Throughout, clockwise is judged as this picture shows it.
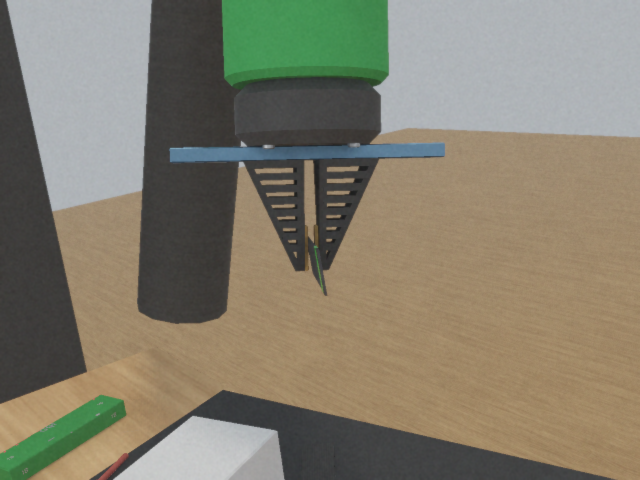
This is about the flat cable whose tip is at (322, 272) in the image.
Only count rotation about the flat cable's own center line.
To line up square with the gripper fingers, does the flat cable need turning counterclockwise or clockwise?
Clockwise

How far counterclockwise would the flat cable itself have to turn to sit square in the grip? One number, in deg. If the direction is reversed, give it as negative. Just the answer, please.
-9
